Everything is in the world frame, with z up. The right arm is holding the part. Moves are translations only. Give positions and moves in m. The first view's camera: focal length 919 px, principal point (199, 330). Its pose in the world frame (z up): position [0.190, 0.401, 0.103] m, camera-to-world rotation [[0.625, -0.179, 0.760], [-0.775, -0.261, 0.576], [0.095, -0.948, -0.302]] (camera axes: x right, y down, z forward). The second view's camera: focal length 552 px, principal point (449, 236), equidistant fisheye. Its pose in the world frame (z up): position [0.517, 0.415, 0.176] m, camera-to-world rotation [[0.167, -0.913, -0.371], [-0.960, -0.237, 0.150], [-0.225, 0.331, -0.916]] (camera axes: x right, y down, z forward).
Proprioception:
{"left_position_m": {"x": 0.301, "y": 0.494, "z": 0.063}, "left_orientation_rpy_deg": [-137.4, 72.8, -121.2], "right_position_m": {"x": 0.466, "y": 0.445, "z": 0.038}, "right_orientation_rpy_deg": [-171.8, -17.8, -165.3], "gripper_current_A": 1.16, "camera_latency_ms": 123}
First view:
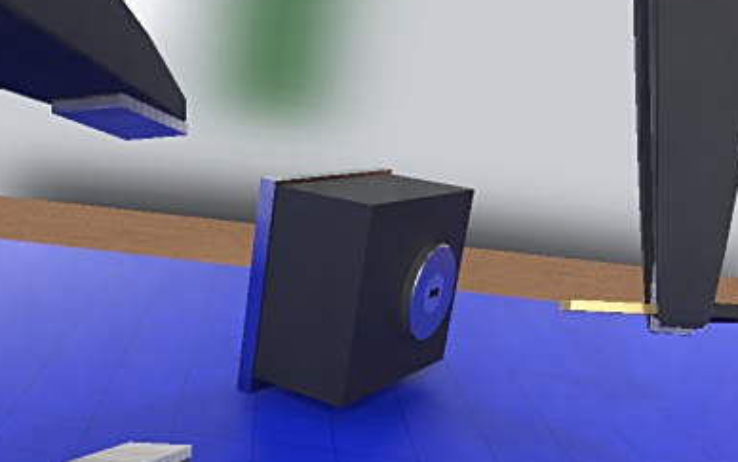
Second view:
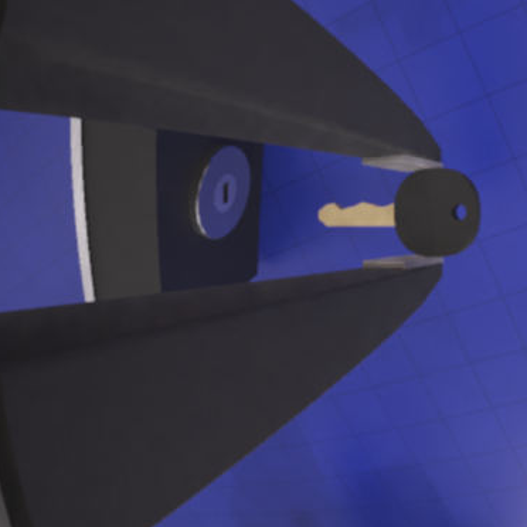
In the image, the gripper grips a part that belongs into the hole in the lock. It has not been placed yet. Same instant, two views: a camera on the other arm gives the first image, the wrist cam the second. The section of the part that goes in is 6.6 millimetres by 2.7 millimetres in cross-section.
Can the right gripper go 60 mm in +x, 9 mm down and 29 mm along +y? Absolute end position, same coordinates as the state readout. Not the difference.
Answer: {"x": 0.526, "y": 0.474, "z": 0.029}
